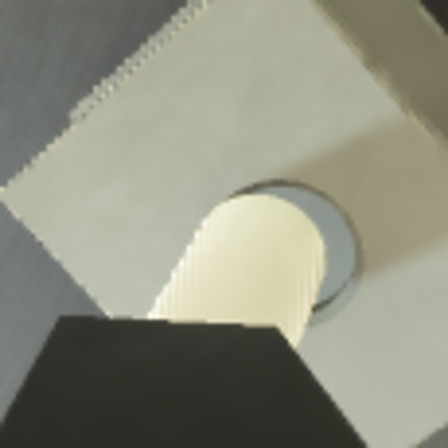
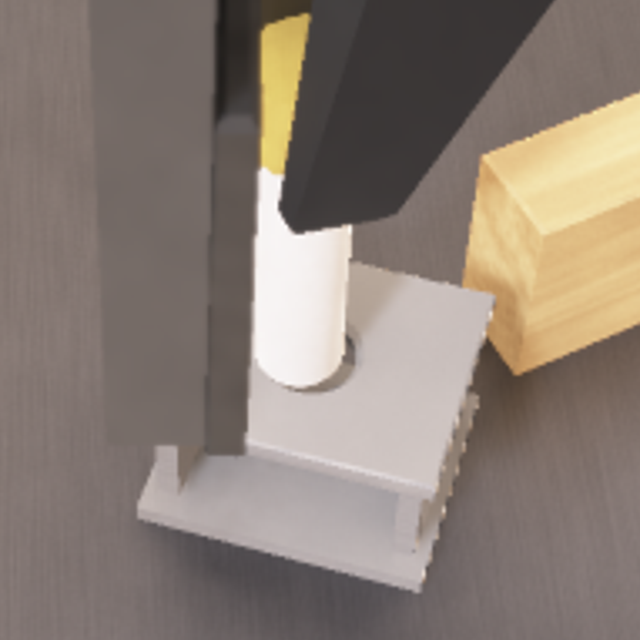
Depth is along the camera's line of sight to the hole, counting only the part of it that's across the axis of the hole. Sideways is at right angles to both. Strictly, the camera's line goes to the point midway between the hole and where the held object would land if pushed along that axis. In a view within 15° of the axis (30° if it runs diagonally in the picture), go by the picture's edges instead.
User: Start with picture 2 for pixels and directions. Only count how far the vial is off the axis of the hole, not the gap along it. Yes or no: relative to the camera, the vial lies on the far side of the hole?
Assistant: No
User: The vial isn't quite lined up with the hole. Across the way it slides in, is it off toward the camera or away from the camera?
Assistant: toward
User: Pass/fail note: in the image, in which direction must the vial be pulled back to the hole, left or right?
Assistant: Right
